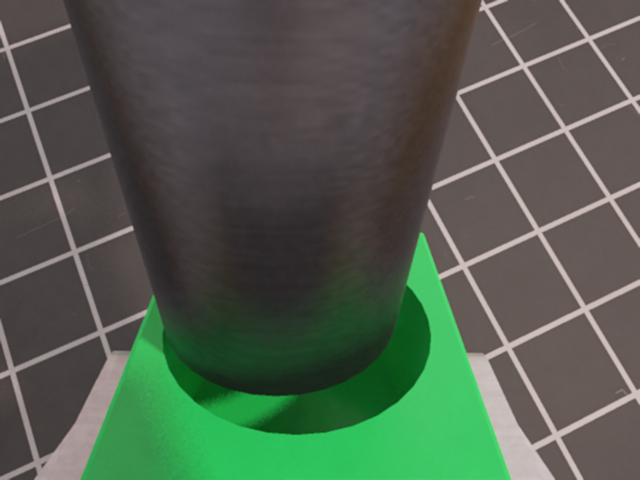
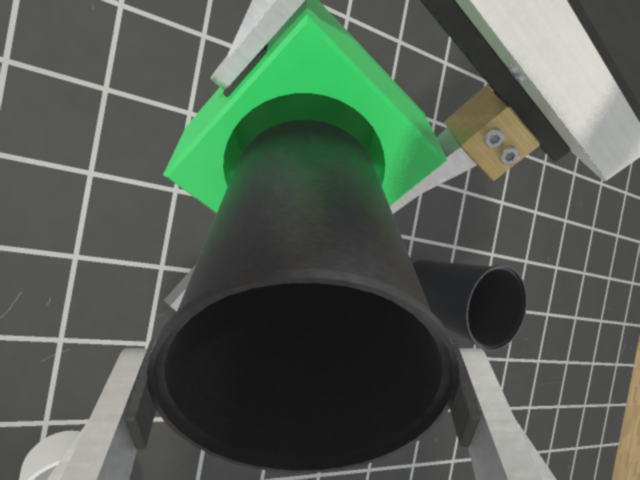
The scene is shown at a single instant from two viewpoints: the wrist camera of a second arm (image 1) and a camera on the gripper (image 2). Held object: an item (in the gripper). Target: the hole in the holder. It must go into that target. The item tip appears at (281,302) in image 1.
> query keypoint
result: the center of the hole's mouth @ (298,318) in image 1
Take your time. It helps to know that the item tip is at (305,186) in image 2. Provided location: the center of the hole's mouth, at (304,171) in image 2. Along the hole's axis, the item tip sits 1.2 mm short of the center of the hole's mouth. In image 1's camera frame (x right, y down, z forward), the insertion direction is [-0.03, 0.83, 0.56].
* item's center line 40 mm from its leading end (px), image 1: (278,81)
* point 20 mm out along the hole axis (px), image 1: (299,224)
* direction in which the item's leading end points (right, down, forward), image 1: [-0.03, 0.83, 0.56]
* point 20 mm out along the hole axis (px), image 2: (304,209)
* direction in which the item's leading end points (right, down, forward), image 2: [-0.02, -0.60, 0.80]
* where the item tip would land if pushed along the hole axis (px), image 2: (305,184)
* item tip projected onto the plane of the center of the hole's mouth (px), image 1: (282,307)
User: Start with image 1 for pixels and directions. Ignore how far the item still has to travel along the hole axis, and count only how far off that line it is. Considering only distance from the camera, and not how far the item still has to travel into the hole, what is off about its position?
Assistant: It is too far from the camera
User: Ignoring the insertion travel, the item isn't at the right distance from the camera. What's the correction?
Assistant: Bring it closer to the camera.
